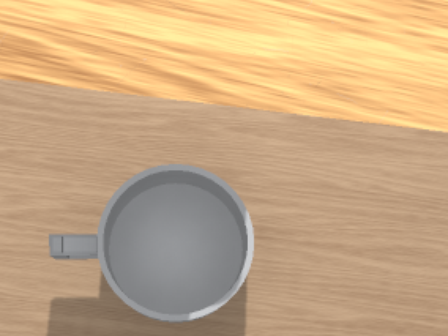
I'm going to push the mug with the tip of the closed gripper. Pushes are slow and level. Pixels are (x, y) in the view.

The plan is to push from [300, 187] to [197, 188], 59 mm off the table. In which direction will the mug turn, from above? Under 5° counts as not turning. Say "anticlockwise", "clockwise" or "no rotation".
anticlockwise
